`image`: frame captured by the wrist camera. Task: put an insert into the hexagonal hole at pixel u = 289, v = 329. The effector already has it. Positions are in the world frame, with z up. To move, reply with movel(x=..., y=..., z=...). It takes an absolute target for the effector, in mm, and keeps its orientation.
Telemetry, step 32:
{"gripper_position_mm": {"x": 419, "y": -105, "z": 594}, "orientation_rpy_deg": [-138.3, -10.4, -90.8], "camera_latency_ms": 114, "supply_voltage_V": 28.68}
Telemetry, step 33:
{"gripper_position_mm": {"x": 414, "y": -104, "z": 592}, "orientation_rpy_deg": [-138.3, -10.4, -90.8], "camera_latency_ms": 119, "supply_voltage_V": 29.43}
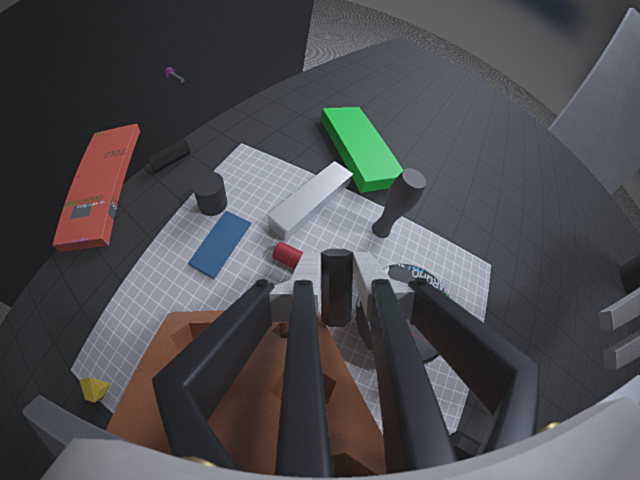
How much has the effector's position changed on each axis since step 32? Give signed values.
{"x": -5, "y": 1, "z": -2}
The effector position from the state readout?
{"x": 414, "y": -104, "z": 592}
